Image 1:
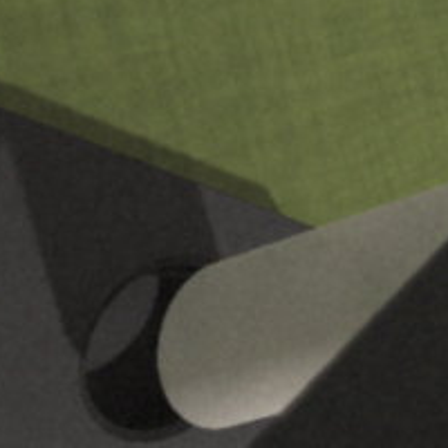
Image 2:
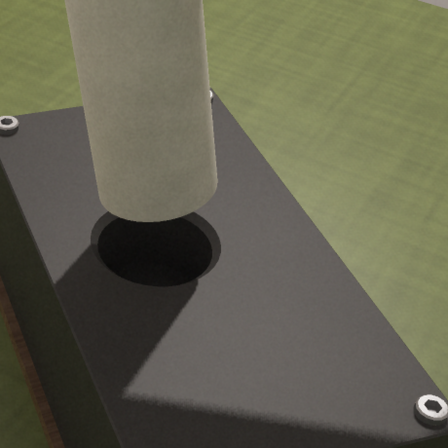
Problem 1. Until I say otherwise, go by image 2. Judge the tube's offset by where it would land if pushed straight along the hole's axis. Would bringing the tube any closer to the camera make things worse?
No
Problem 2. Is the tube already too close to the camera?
No
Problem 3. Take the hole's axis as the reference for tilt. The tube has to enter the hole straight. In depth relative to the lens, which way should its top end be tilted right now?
Toward the lens
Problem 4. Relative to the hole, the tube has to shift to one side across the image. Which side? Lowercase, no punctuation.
right
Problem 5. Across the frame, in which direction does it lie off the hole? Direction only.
left
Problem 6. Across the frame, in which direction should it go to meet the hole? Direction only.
right
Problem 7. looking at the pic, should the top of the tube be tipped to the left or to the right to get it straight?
right
